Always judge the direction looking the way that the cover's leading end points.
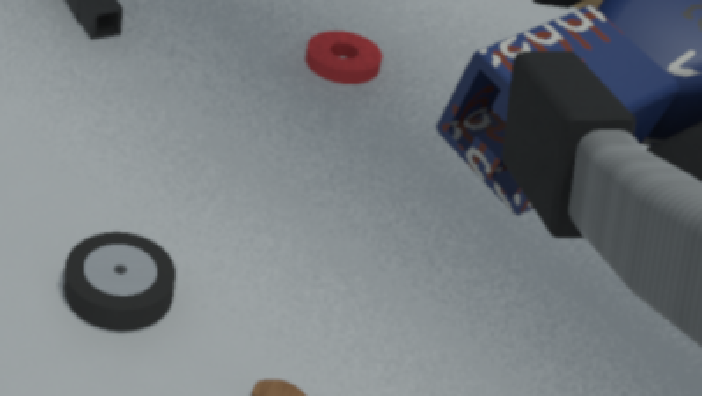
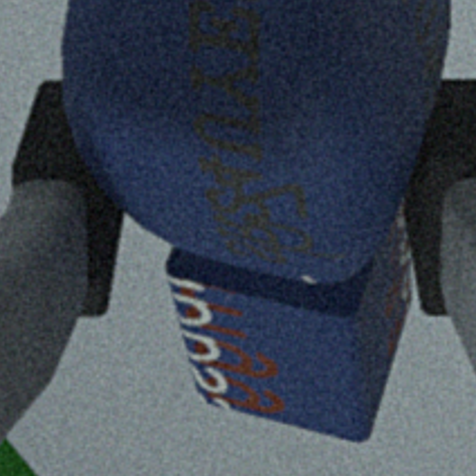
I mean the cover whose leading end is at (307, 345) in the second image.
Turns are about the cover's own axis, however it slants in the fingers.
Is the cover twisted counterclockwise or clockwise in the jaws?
clockwise
